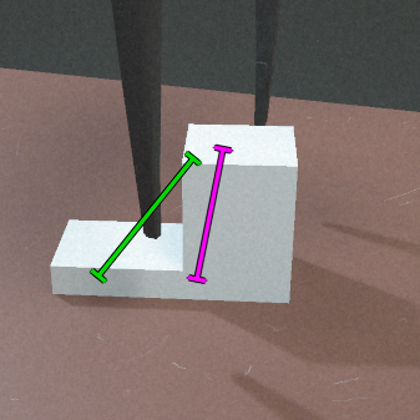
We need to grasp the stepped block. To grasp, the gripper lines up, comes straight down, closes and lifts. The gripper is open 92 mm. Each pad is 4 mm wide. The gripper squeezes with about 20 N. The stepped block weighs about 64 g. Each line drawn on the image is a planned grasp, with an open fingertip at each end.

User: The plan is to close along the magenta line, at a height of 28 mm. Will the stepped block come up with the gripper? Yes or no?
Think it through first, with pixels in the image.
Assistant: Open fingertips: (196, 279) and (223, 149)
Way in: clear.
The fingers overlap it by 22 mm from their tips.
Width at the pads: 31 mm
Once gripped, the pads press on it head-on.
Weight: about 64 g
Center of mass: (212, 222), 0 mm horizontally from the middle of where it's gripped
The pads can hold that.
Answer: Yes
